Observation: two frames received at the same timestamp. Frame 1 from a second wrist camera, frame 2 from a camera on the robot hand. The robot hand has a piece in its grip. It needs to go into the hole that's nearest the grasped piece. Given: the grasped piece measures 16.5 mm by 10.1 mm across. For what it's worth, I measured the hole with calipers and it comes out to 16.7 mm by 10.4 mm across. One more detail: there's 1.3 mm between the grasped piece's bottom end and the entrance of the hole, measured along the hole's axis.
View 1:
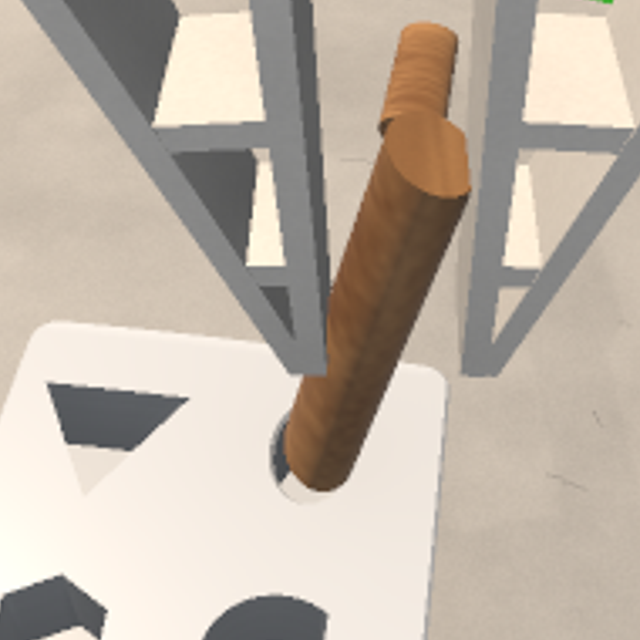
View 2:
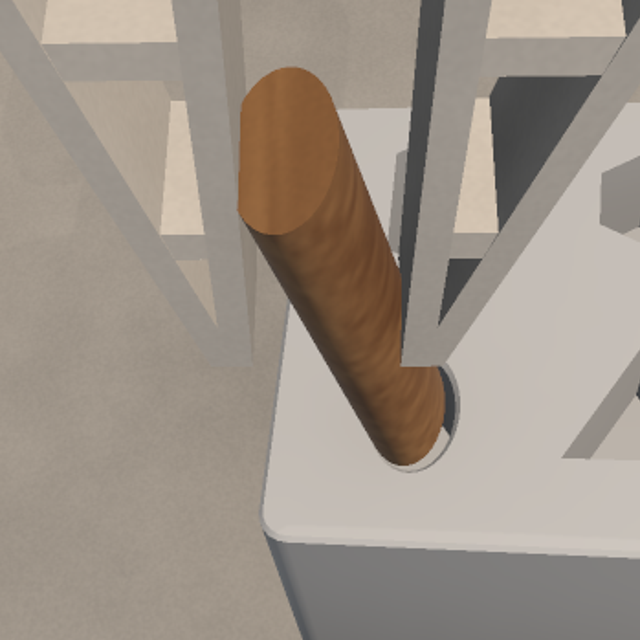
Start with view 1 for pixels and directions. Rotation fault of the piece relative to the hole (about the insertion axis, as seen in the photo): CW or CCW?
CCW
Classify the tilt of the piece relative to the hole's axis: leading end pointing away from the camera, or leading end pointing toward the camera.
toward
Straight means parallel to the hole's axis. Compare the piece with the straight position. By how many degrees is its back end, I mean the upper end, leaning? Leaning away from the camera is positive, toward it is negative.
+5.3°
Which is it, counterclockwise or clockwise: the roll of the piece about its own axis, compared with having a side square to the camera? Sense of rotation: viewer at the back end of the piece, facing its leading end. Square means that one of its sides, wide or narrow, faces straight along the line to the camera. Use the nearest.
counterclockwise
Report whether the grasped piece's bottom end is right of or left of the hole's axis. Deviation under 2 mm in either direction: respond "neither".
neither
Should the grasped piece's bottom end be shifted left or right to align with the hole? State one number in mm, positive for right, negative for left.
-1.1
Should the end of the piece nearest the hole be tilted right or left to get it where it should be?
right
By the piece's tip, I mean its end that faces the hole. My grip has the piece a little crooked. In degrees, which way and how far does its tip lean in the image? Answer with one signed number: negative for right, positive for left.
10.0°
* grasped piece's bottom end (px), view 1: (320, 444)
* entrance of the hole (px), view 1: (311, 450)
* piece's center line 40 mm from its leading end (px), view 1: (407, 216)
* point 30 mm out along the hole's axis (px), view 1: (324, 298)
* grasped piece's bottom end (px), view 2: (404, 405)
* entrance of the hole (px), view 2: (413, 409)
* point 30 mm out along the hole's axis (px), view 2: (404, 251)
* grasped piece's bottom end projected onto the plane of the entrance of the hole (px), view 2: (405, 410)
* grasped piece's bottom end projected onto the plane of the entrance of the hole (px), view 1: (319, 450)
